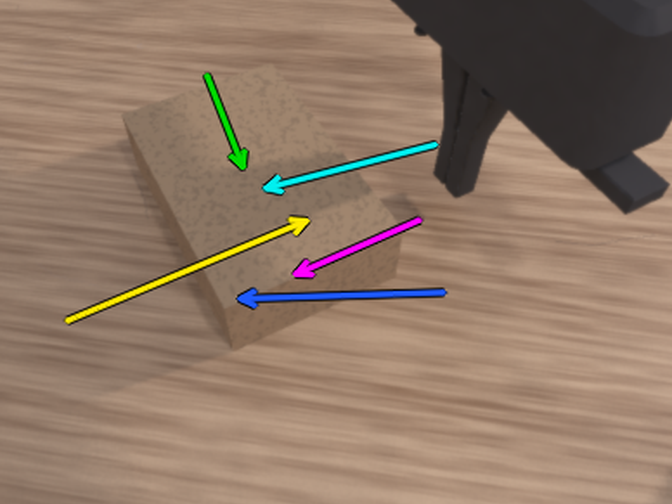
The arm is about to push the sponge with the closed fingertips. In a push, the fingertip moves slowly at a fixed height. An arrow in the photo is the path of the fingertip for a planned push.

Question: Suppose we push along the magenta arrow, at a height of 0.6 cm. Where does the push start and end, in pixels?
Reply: From (419, 220) to (296, 273)

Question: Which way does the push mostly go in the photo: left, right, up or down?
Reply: left

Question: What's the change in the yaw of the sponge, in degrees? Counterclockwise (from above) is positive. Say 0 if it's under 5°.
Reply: -27
